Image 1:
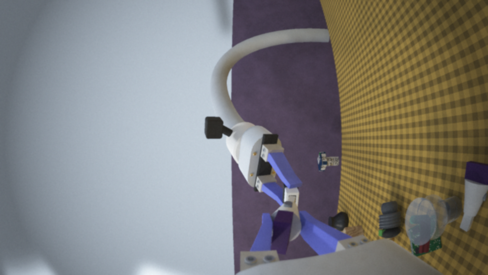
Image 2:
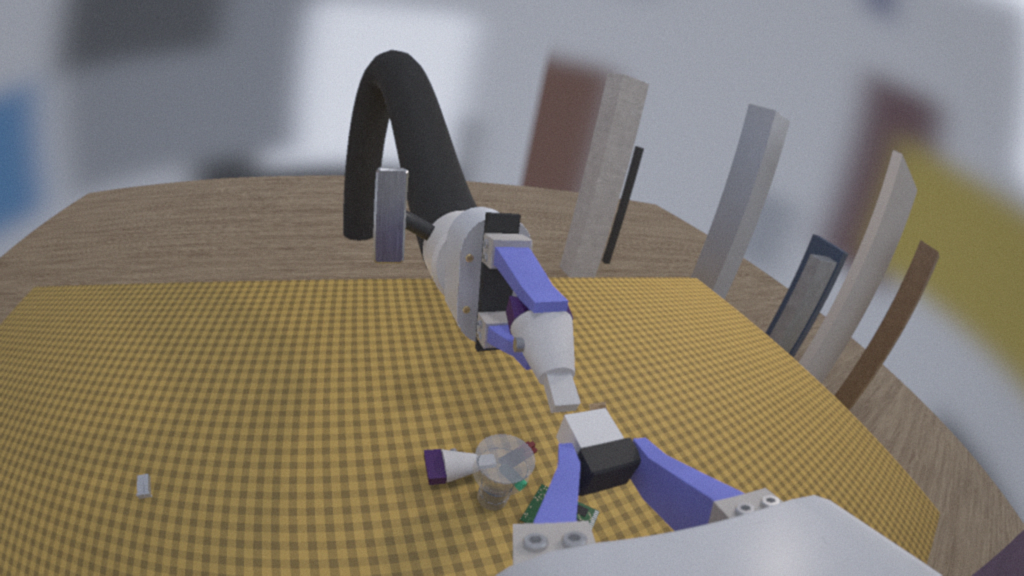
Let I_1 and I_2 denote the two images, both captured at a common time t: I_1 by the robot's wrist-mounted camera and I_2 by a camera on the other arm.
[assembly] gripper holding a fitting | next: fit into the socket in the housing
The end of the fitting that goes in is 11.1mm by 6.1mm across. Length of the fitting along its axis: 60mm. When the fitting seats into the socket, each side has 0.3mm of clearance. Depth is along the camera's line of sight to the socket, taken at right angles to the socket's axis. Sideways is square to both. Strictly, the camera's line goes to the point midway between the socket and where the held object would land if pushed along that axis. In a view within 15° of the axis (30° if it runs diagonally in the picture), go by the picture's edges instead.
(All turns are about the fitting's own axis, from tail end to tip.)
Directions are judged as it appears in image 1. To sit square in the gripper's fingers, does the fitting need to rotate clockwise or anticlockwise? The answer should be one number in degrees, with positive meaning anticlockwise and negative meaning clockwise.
-1
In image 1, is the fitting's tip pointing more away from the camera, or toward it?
Away
